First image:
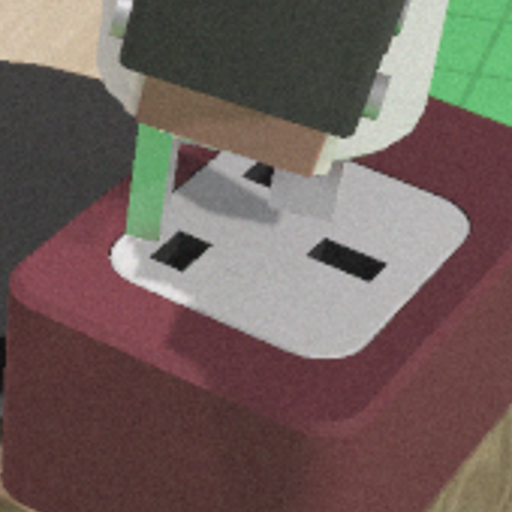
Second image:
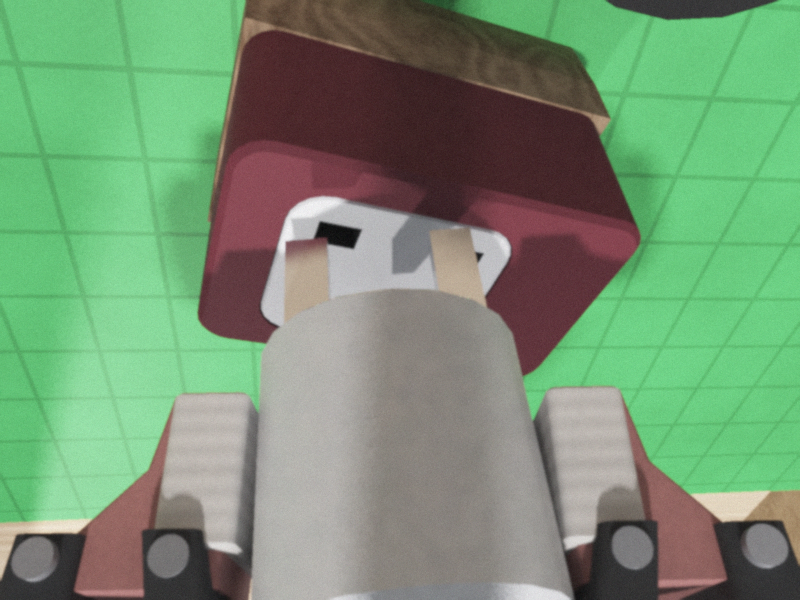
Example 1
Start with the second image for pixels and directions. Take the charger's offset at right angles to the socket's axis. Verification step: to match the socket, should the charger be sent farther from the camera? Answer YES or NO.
YES
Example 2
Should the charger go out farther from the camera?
Yes
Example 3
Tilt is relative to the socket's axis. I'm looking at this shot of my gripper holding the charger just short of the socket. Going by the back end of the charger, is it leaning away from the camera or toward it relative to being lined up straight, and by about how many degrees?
Away from the camera, 2°
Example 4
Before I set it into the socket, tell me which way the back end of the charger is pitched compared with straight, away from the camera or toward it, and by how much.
Away from the camera by 2°
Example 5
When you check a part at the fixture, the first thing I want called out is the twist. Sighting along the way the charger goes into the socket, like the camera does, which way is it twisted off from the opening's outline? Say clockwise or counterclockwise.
counterclockwise
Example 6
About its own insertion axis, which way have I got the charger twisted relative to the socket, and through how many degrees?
Counterclockwise, through 20 degrees.
